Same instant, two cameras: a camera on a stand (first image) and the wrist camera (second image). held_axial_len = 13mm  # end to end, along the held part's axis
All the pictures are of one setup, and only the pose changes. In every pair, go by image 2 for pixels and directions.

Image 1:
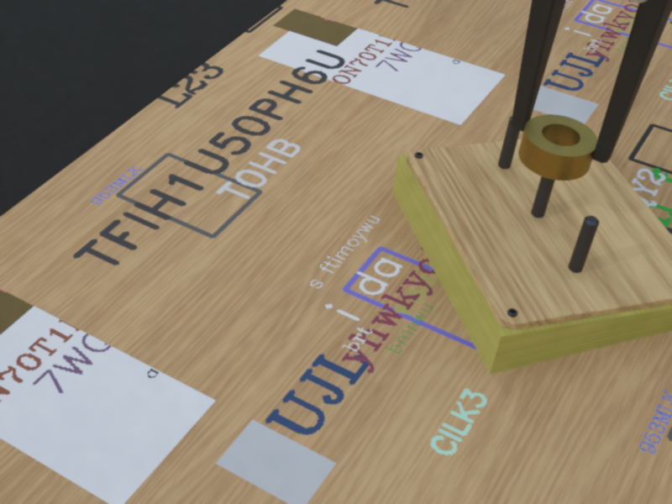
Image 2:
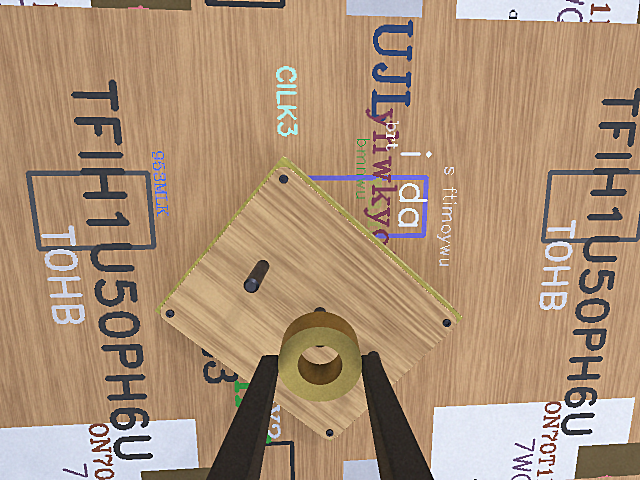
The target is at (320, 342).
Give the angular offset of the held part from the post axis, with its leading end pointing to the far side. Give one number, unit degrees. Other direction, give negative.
0

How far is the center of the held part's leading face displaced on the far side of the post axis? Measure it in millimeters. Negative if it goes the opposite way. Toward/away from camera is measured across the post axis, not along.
0.0
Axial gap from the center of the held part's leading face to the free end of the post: 3.2 mm

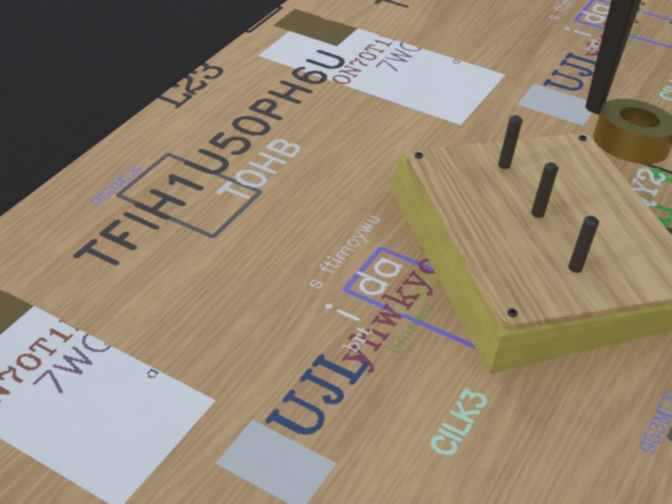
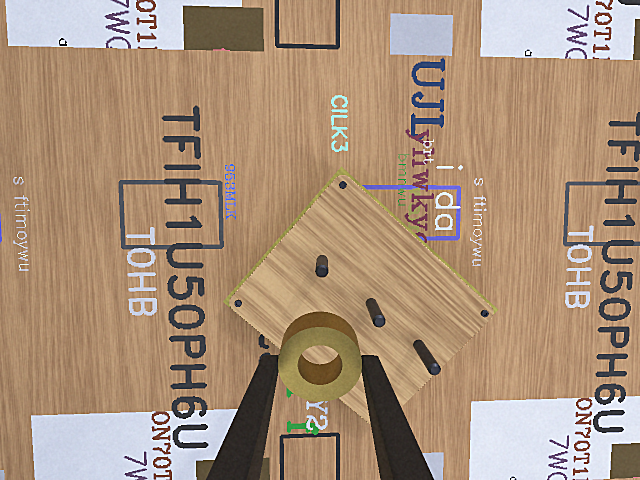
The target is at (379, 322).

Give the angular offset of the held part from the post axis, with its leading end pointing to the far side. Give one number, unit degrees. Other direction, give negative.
-5
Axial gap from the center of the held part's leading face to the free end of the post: 23.2 mm

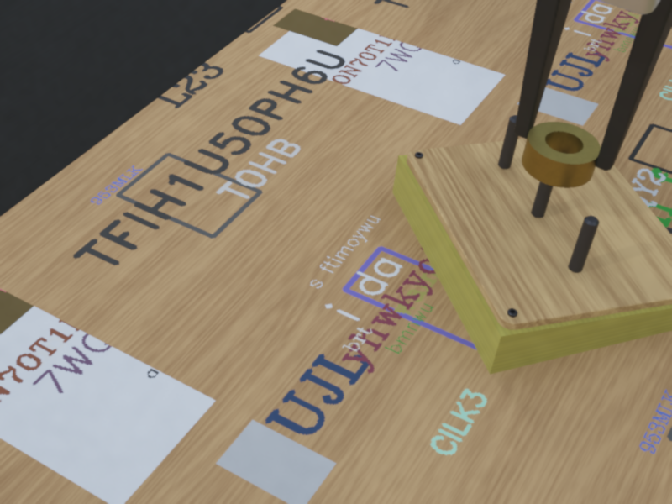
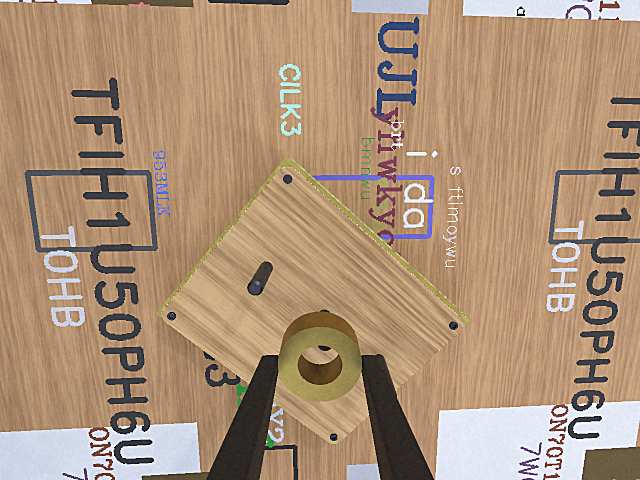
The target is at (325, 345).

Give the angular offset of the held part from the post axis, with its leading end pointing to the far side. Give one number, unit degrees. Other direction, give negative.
0

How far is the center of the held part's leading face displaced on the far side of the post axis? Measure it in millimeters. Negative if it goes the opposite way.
0.1
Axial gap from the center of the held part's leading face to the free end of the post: 0.3 mm
